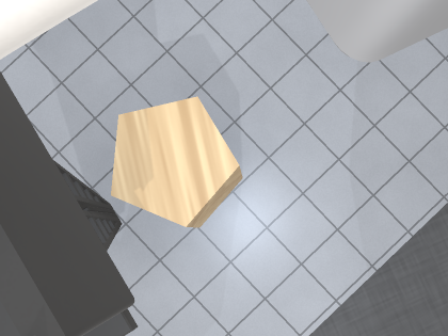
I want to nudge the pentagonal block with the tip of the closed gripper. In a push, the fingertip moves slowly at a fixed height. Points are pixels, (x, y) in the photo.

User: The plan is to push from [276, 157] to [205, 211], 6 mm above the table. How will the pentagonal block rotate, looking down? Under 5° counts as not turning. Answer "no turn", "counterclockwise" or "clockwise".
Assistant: clockwise
